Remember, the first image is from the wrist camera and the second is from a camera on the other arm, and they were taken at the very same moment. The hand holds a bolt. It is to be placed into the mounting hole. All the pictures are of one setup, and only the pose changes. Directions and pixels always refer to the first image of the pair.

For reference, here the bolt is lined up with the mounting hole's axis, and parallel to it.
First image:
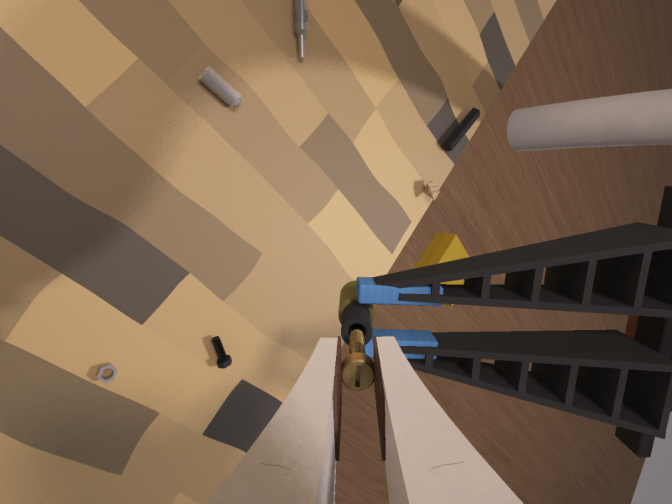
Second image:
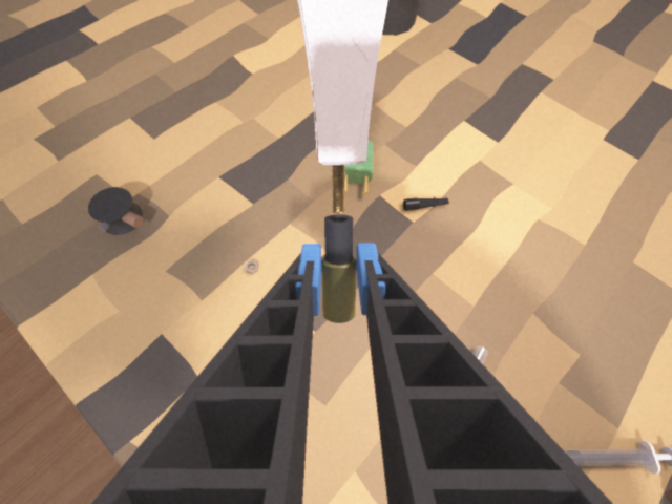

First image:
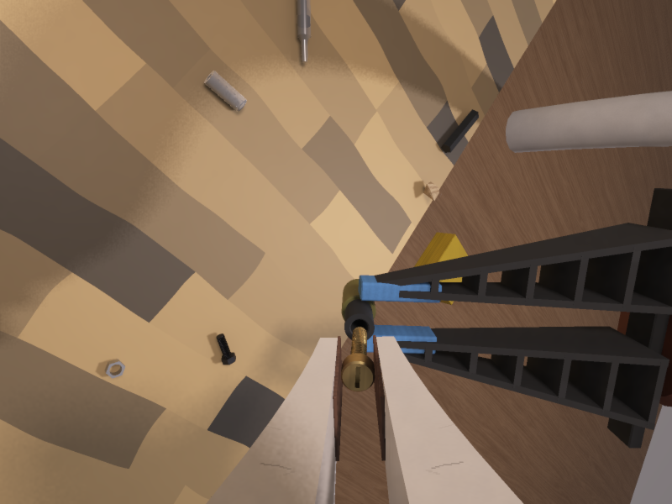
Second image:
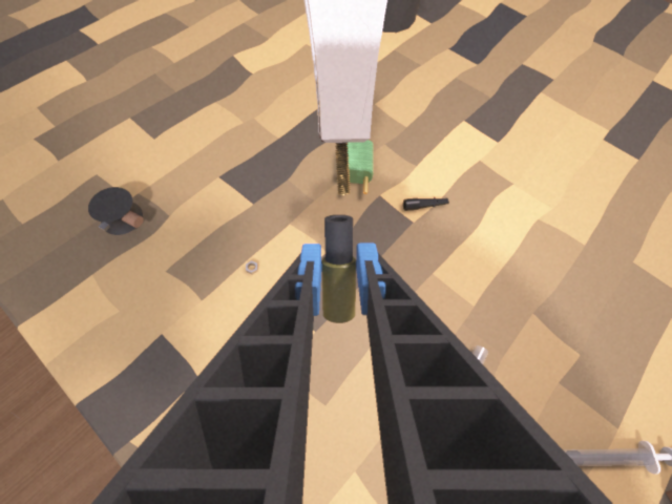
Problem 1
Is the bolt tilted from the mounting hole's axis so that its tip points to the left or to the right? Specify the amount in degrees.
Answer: 2 deg right

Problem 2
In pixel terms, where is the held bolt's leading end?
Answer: (359, 333)

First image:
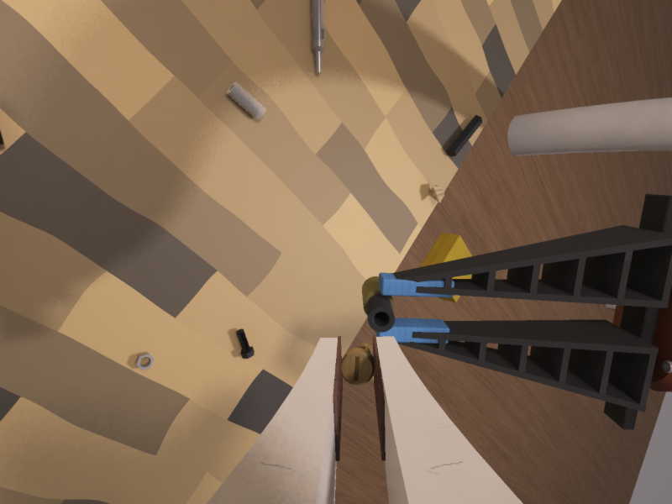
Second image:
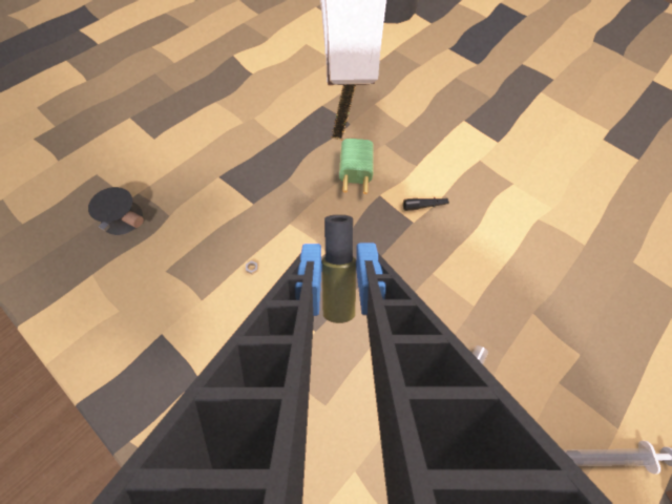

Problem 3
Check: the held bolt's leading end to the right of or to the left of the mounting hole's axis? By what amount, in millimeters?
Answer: 7 mm left

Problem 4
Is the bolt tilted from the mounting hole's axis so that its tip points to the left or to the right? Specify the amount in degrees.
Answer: 5 deg right

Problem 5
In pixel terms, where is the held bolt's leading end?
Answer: (365, 350)

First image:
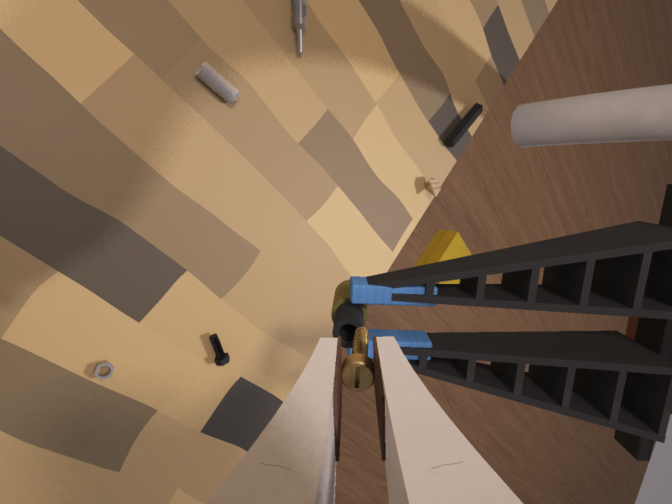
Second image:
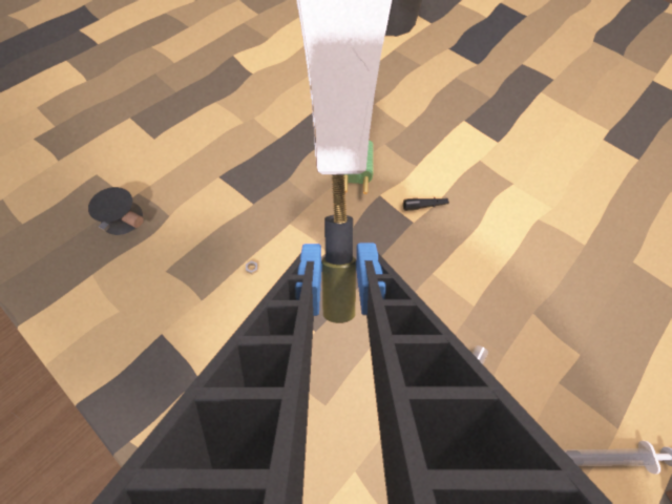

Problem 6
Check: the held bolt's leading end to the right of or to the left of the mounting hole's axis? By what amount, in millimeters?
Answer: 5 mm right

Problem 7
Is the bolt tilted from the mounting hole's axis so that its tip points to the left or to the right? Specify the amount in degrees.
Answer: 3 deg right

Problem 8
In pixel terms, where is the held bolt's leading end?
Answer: (361, 333)

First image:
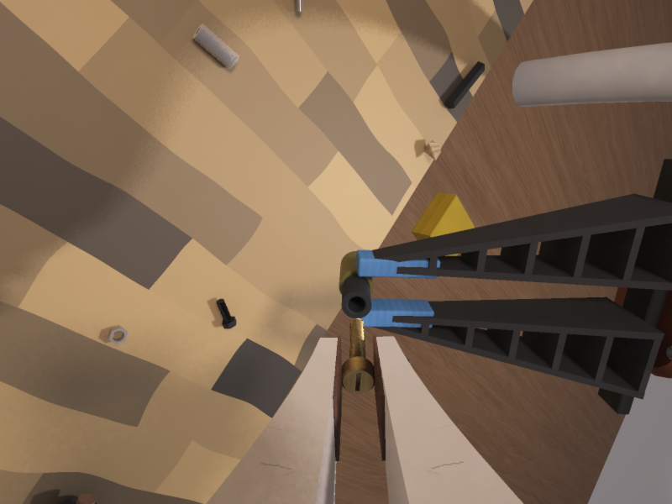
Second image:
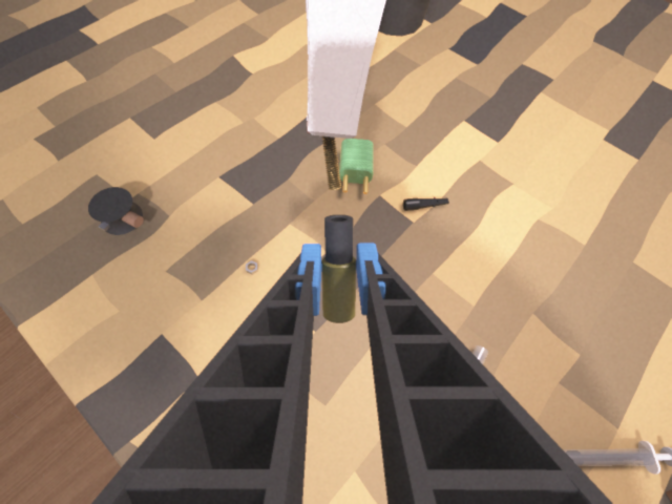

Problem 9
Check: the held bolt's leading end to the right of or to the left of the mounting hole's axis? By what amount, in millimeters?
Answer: 0 mm

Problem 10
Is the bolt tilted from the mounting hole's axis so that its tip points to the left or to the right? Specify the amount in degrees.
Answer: 0 deg

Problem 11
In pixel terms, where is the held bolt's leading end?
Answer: (357, 323)

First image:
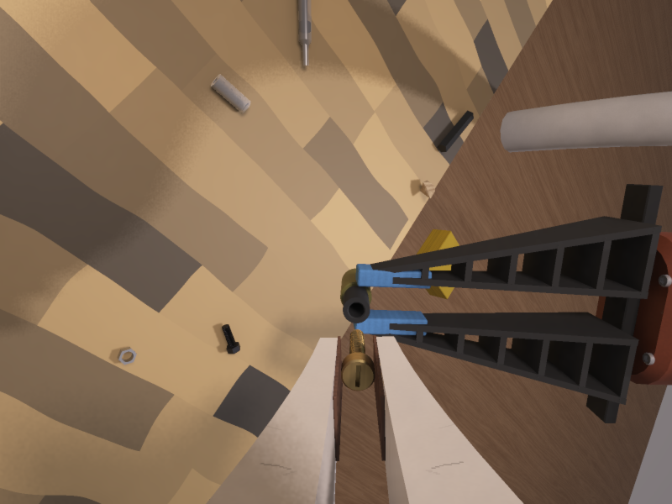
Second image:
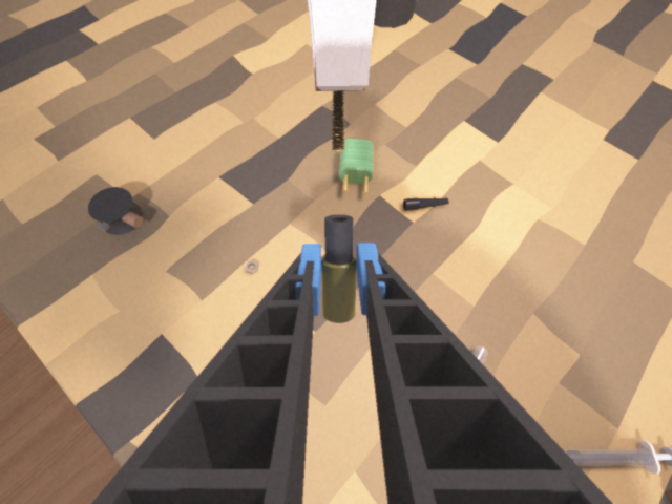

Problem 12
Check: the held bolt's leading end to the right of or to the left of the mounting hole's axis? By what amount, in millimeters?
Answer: 0 mm

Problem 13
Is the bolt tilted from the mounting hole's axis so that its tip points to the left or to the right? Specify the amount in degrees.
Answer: 0 deg

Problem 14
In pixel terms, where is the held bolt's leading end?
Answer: (357, 335)
